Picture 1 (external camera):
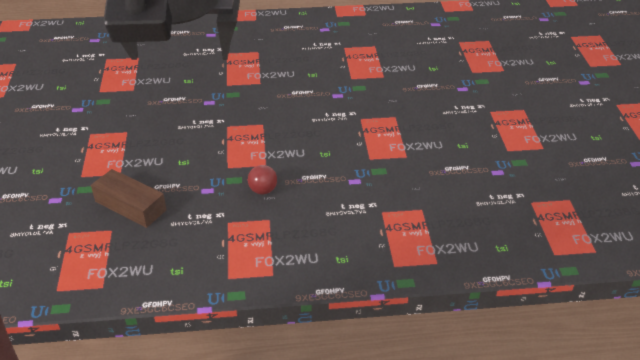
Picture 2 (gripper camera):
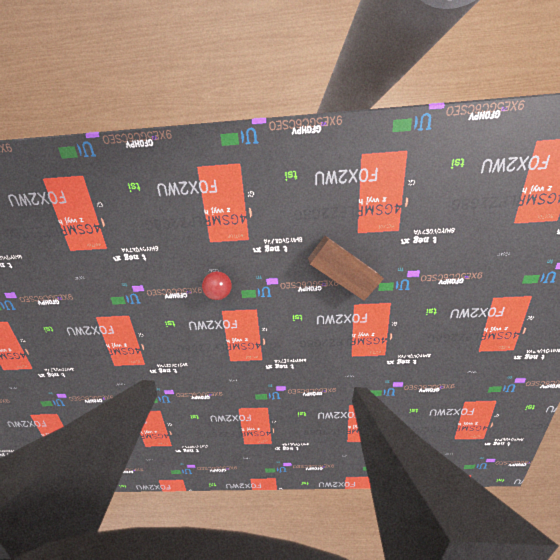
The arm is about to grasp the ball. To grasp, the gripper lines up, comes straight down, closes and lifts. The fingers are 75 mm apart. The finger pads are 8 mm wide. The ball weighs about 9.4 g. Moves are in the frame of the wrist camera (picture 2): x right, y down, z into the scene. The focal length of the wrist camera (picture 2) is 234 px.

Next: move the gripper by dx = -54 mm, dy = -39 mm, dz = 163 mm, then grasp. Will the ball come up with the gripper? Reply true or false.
true
